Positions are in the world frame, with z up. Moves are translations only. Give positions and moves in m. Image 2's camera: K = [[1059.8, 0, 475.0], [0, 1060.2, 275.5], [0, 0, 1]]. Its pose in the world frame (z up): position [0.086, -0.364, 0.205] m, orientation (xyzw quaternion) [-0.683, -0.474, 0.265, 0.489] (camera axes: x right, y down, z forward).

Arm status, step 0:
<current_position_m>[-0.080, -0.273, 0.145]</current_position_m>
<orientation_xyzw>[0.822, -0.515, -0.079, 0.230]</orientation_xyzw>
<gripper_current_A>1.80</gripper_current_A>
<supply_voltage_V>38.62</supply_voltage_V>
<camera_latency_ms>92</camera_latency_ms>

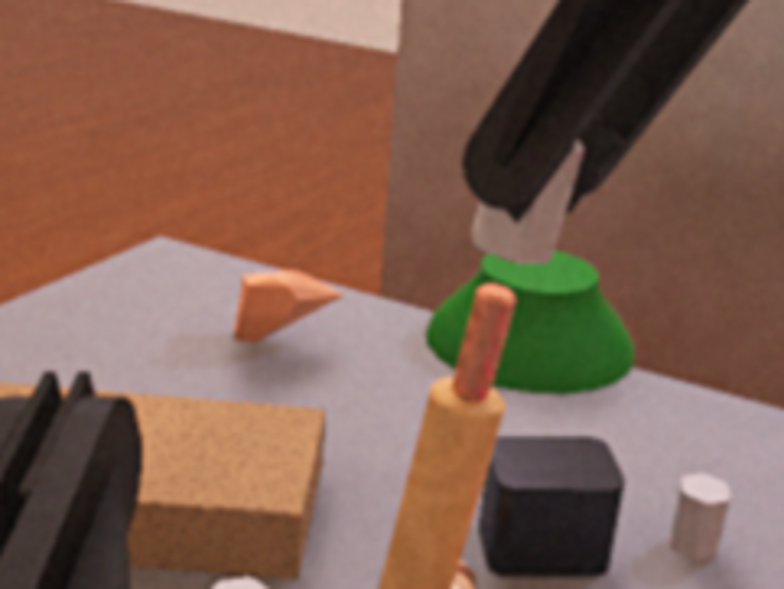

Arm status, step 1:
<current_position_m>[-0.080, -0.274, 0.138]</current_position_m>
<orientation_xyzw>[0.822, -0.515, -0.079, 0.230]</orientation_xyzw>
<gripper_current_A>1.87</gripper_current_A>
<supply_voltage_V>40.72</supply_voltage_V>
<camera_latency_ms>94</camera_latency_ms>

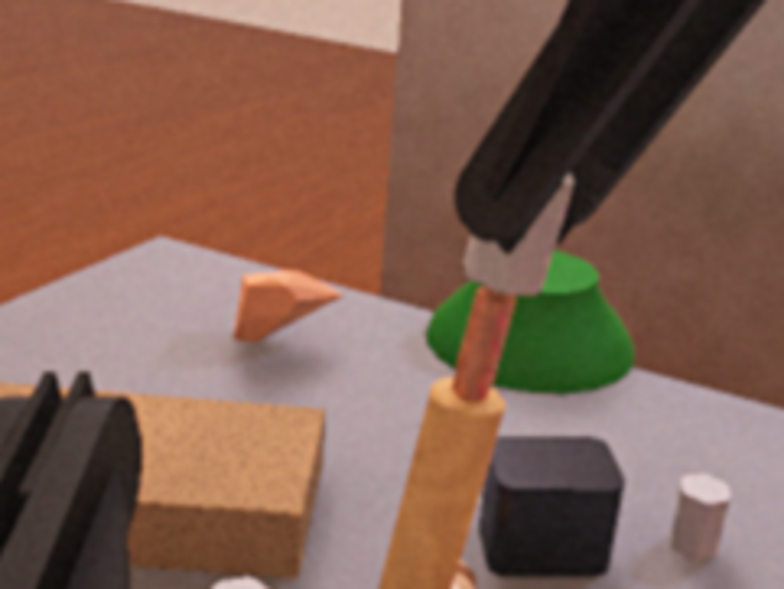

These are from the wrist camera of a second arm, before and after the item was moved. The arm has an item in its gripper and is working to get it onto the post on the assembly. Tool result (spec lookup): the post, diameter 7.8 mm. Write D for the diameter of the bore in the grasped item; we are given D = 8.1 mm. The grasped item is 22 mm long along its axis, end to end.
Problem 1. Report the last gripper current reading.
1.87 A
